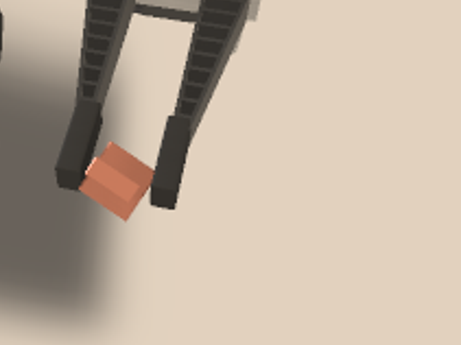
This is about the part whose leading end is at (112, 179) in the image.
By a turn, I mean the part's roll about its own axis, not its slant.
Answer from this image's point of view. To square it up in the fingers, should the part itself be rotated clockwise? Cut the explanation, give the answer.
no
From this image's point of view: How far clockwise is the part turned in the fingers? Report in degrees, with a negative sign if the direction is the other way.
23
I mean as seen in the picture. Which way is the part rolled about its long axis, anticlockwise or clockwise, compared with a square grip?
clockwise
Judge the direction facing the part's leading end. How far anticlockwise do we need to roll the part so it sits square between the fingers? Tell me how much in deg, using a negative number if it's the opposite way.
23
